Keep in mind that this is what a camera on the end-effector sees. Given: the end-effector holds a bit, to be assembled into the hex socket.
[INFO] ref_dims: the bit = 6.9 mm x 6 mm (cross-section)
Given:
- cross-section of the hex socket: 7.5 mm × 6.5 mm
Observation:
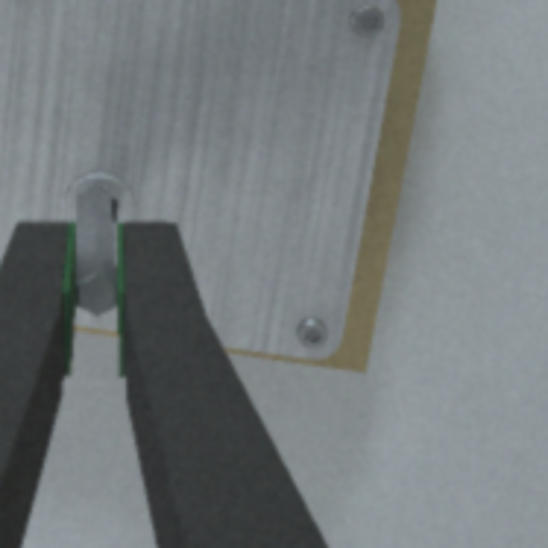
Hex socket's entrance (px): (99, 209)
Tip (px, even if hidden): (93, 204)
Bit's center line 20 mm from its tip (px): (95, 248)
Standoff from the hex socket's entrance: 0.0003 m
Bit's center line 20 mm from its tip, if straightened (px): (87, 248)
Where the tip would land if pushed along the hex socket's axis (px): (93, 203)
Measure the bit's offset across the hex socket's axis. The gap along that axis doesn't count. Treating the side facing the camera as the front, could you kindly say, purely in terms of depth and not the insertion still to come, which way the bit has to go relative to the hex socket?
Toward the back
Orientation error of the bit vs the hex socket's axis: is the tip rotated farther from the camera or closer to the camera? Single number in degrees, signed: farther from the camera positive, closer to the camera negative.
1
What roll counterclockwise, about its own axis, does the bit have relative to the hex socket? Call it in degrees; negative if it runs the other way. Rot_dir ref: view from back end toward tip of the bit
7
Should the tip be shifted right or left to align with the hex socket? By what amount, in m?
0.0011 m right
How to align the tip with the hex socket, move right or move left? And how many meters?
0.0011 m right
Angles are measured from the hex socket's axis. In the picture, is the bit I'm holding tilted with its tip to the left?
Yes
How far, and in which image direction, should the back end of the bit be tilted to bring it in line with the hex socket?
3° to the left
